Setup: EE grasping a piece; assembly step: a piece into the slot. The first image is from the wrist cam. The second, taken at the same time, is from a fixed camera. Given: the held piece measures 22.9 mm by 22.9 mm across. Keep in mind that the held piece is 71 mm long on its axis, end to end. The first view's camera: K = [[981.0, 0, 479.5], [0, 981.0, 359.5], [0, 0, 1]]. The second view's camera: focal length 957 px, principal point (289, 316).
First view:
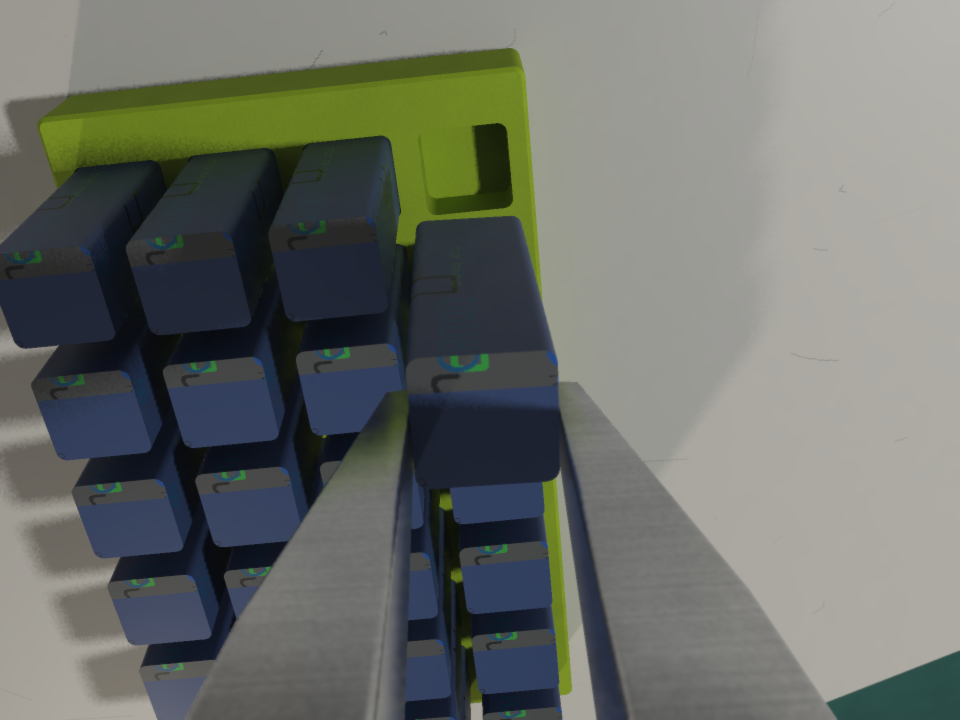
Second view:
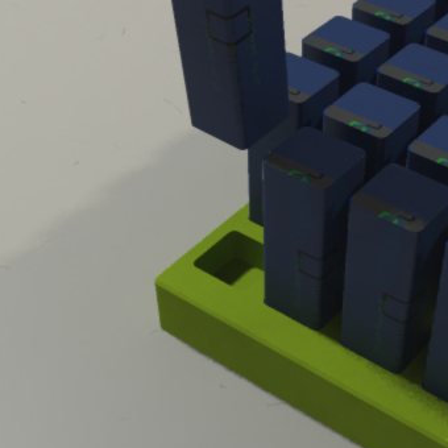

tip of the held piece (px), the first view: (471, 268)
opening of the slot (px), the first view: (466, 170)
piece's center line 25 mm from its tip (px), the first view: (474, 311)
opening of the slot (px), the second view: (238, 259)
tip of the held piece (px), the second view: (240, 118)
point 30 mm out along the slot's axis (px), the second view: (235, 191)
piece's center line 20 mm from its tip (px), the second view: (234, 63)
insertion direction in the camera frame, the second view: [-0.01, 0.70, 0.72]
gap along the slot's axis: 55.8 mm
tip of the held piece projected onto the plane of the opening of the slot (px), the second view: (245, 254)
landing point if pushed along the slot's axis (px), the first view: (467, 183)
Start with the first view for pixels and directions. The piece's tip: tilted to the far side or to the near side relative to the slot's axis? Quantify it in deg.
far side, 5 deg
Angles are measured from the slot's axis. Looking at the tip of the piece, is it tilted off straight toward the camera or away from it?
Away
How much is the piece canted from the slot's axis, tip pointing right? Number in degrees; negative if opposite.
-1
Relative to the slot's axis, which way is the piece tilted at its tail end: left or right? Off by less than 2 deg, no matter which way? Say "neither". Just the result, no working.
neither
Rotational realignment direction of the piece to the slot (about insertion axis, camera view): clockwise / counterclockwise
counterclockwise
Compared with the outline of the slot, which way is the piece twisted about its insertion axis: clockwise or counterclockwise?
It's twisted clockwise.
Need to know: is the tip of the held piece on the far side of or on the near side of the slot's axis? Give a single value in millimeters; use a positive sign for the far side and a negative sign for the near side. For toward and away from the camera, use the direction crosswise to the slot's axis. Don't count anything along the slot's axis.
+3.8
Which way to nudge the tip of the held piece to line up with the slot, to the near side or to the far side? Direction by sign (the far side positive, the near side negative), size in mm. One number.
-3.8
